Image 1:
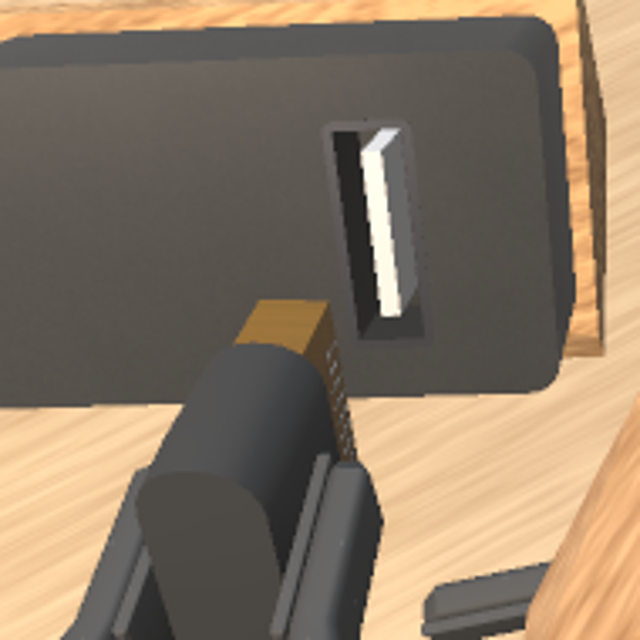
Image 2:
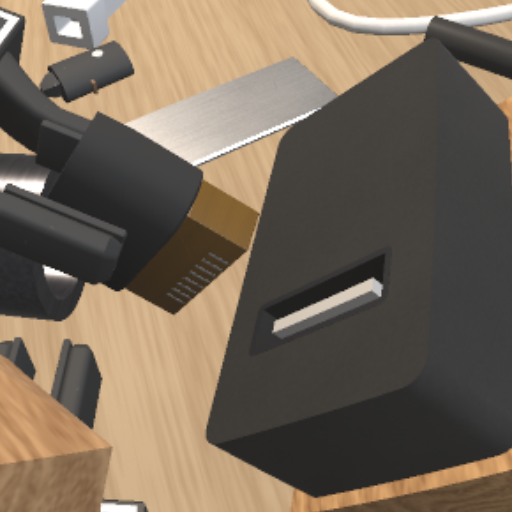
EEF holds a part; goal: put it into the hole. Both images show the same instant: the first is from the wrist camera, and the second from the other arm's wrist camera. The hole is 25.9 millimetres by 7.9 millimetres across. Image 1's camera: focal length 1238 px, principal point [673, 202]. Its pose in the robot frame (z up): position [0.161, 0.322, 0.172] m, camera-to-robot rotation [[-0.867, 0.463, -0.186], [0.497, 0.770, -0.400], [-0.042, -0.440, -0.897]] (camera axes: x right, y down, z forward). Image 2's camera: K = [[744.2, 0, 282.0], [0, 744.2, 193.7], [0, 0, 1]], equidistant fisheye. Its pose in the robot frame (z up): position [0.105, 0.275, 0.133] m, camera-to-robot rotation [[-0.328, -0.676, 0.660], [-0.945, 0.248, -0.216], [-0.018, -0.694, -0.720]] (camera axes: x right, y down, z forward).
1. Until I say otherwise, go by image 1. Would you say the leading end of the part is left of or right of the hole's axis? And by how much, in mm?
6 mm left
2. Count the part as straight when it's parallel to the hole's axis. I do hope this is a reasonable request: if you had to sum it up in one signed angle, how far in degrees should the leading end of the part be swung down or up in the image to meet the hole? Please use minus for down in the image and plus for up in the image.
-12°
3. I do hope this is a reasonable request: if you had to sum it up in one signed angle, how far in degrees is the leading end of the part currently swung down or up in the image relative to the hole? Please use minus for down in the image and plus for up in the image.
+12°
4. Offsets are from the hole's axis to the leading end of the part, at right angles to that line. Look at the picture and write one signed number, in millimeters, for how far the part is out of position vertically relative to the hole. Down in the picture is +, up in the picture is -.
+15 mm
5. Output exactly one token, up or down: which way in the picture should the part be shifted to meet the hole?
up
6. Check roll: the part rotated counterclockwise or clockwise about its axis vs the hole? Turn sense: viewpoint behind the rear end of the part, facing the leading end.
Clockwise
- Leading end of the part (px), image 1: [313, 393]
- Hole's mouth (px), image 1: [379, 237]
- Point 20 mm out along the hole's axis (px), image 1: [331, 304]
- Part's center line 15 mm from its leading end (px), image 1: [270, 485]
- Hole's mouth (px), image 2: [316, 304]
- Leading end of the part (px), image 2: [214, 267]
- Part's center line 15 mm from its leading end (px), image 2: [134, 222]
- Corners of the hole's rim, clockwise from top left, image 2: [263, 309], [385, 252], [381, 297], [254, 350]
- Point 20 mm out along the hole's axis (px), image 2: [217, 230]
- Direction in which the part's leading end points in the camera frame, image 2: [0.82, 0.50, 0.27]
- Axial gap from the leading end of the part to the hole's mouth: 10 mm
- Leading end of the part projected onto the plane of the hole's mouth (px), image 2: [259, 299]
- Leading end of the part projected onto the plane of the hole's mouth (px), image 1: [338, 354]
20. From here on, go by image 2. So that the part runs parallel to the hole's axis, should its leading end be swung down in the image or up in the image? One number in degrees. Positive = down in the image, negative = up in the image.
6
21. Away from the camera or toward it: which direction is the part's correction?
Toward the camera.
